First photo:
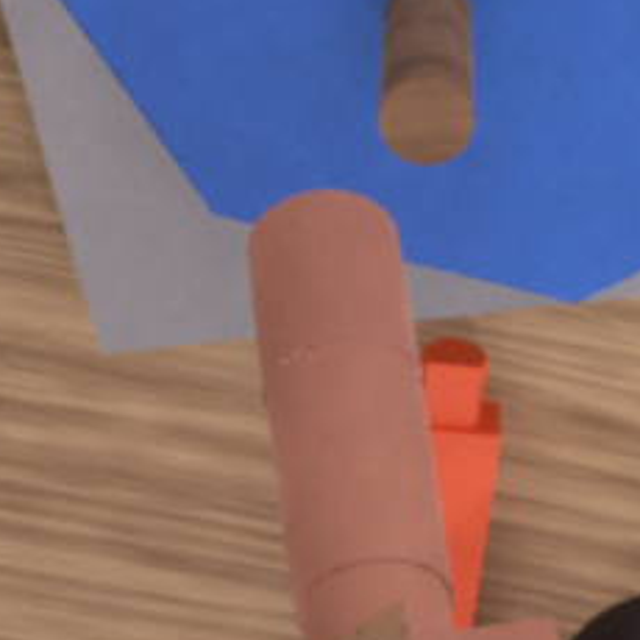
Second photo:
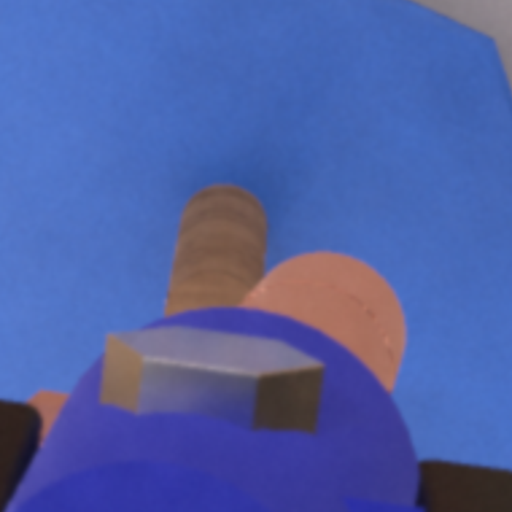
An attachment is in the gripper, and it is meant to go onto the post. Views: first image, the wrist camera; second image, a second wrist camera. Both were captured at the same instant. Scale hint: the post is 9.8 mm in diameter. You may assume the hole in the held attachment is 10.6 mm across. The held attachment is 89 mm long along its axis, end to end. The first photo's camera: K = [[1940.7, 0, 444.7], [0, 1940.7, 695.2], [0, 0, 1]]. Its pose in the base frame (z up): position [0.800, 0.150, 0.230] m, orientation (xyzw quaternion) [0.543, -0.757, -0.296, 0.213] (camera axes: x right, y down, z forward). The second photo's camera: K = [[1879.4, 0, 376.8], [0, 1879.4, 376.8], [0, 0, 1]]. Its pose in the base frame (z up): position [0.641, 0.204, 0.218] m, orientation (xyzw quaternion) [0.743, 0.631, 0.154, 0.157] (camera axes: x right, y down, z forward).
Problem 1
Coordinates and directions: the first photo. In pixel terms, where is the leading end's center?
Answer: [322, 246]

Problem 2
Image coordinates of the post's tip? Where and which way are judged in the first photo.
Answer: [426, 121]

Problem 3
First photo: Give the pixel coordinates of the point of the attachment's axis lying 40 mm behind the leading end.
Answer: [369, 566]

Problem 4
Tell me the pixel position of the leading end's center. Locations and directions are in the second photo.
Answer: [324, 332]

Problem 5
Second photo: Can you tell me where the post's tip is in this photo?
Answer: [212, 318]

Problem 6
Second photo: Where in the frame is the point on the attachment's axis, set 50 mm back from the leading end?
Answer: [255, 453]

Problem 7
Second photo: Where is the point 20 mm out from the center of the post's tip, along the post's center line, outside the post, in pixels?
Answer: [202, 407]

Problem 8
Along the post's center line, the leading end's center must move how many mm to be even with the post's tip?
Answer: 14 mm

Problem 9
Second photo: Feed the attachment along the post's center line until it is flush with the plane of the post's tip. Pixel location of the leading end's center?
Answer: [323, 275]

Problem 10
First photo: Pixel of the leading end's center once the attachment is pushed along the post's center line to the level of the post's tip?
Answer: [328, 178]

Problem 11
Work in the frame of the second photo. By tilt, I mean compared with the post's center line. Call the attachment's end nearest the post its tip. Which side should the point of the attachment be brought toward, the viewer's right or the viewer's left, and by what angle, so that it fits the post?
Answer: The viewer's left, 6°

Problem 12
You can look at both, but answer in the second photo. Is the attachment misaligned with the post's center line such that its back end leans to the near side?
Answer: Yes

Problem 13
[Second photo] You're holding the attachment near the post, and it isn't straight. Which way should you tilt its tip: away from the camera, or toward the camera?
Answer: toward

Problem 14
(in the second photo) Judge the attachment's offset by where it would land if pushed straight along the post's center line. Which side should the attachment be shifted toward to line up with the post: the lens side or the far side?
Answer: the far side

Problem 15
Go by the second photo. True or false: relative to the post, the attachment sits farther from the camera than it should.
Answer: False
